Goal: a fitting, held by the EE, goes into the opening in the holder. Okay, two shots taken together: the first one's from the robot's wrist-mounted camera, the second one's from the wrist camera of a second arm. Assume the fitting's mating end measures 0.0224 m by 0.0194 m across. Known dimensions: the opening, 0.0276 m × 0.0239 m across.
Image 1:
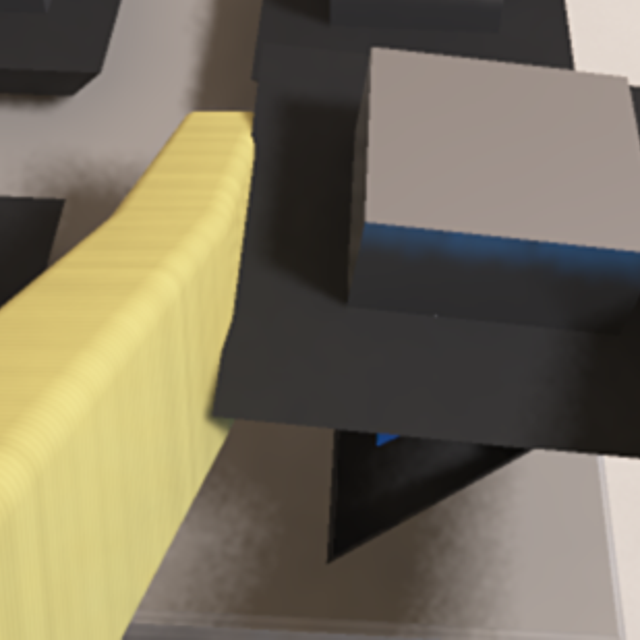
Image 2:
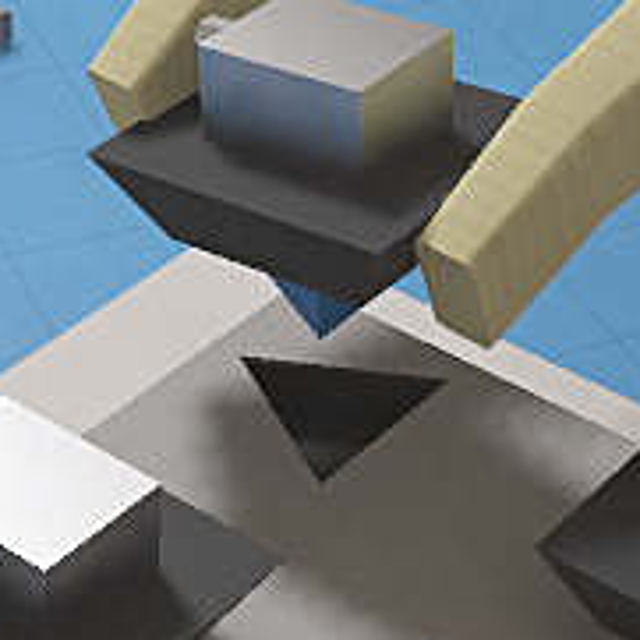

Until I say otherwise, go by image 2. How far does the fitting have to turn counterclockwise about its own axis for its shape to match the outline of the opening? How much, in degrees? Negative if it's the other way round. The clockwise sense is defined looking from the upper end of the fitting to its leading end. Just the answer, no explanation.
0

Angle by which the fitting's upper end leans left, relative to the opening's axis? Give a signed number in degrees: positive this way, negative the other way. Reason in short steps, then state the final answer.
Leading end at [331, 289]
30 mm back along its center line: [325, 78]
If it were straight, that would be at [347, 85]
The difference has a component of 22.3 px left
At about 8.21 px/mm, that's 22.3 / 8.21 = 2.7 mm
Its upper end leans asin(2.7 / 30) = 5° that way, so its leading end points right
So: 5

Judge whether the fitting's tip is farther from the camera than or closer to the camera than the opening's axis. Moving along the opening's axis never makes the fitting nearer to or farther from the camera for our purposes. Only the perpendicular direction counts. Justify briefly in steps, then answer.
Image 2: leading end at [331, 289], opening at [336, 405]
Image 1: leading end at [438, 351], opening at [407, 430]
Let g be the gap along the axis, d the offset away from image 2's camera, and s the offset to the right in image 2
s ≈ -2.0 mm
In image 2 it looks 15.1 mm out along the axis: 0.79 g + 0.62 d = 15.1
In image 1 it looks 8.0 mm out along the axis: 0.43 g - 0.7 d - 0.57 s = 8.0
Solving: g = 18.1 mm, d = 1.3 mm
So: farther

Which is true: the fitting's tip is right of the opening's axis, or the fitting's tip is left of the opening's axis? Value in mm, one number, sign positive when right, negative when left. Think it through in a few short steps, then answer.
Leading end at [331, 289], opening at [336, 405]
Gap along the axis ≈ 18.1 mm
Pushed straight in, it lands at [322, 397]
Its miss has a component of 14.3 px left
Scale that way ≈ 7.3 px/mm
Offset = 14.3 / 7.3 = 2.0 mm
So: -2.0

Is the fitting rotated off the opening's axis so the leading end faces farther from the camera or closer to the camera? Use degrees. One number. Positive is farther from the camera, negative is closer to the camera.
-3

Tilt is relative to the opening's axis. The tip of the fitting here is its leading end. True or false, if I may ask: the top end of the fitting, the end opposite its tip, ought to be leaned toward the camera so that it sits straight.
True
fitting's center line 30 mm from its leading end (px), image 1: [494, 180]
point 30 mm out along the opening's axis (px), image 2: [352, 219]
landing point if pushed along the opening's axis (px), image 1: [428, 431]

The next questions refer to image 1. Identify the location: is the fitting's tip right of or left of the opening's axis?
right
